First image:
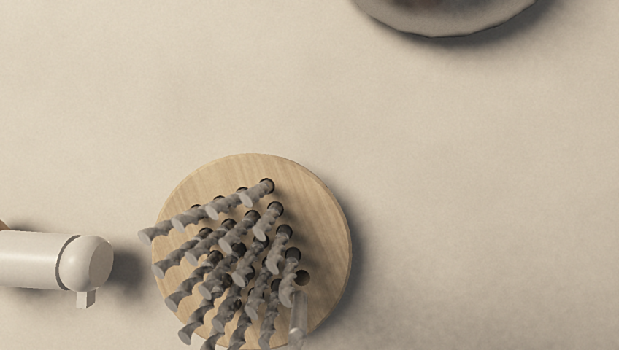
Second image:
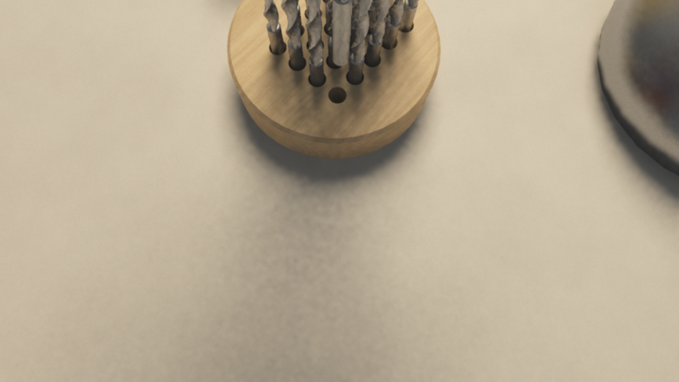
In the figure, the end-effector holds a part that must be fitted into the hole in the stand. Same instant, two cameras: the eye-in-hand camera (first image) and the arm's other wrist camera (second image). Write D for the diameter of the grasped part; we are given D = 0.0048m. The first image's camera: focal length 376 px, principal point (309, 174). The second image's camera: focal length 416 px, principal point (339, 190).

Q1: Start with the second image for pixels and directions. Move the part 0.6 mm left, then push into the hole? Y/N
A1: Yes. It's already straight, so go ahead.
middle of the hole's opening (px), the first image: (301, 277)
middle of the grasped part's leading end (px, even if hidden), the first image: (300, 296)
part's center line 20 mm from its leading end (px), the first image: (298, 324)
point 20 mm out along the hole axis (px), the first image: (300, 296)
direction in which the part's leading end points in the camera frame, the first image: [0.00, -0.05, 1.00]
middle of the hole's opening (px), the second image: (337, 95)
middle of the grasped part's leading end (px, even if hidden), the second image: (340, 59)
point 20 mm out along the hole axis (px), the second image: (338, 64)
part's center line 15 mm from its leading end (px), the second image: (341, 28)
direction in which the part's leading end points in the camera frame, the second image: [-0.01, 0.25, 0.97]
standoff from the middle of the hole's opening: 22.0 mm
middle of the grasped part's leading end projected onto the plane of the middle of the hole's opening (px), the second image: (339, 94)
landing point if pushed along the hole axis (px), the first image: (301, 275)
